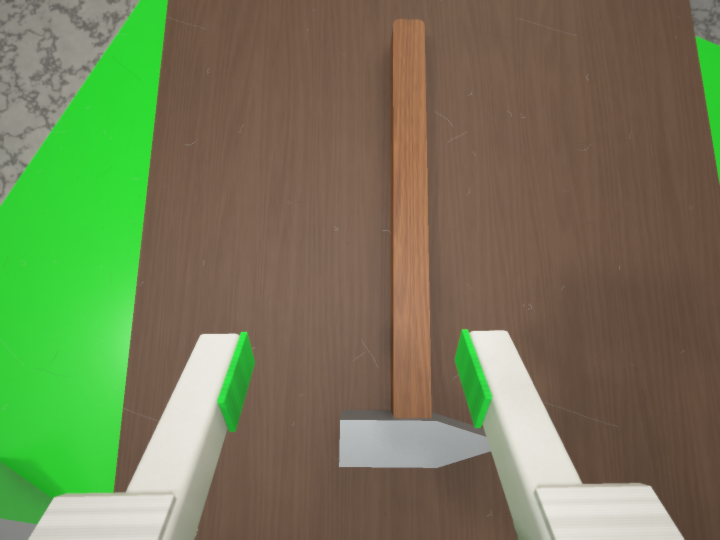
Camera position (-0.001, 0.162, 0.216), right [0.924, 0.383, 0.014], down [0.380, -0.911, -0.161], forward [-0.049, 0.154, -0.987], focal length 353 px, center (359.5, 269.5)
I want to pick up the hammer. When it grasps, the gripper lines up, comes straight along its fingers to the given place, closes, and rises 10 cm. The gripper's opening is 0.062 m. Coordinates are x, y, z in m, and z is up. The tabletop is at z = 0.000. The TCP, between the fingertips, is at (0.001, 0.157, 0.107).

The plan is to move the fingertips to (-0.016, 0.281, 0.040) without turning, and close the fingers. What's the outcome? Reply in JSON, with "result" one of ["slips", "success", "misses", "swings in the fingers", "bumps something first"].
{"result": "misses"}

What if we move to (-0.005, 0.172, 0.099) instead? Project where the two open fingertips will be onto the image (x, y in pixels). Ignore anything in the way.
(261, 293) and (448, 291)

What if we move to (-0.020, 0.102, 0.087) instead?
(140, 472) and (326, 469)

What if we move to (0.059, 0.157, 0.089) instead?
(419, 409) and (597, 406)

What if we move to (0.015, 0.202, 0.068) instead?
(351, 255) and (495, 254)

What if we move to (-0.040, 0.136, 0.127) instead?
(38, 366) and (294, 363)

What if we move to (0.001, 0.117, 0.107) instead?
(191, 479) and (410, 475)

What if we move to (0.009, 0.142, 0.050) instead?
(289, 378) and (426, 376)
